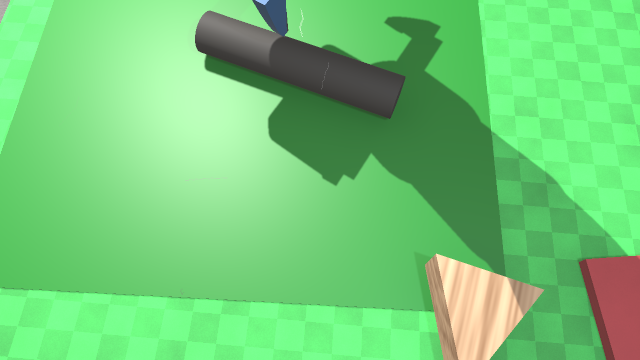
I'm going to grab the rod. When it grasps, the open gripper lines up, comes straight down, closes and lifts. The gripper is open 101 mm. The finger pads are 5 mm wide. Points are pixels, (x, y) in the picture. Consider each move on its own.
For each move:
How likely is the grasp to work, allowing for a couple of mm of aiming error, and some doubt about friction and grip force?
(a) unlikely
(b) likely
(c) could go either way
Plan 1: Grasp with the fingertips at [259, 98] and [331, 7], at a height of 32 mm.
a
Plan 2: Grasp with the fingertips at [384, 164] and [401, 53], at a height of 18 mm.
a
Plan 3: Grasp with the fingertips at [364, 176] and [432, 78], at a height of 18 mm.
a
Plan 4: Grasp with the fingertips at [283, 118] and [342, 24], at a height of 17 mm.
b
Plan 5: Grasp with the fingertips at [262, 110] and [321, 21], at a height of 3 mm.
b
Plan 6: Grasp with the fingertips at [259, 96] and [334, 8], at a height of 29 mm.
a
